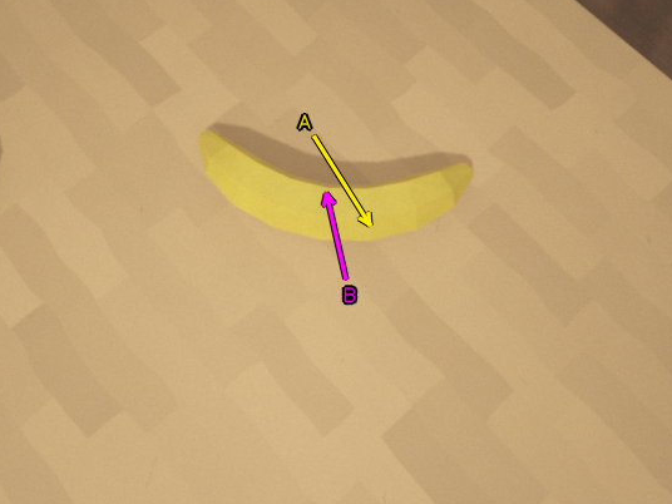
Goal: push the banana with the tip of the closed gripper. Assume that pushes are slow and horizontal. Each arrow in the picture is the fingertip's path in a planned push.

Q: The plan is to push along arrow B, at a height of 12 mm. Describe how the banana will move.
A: It slides along with almost no turn.
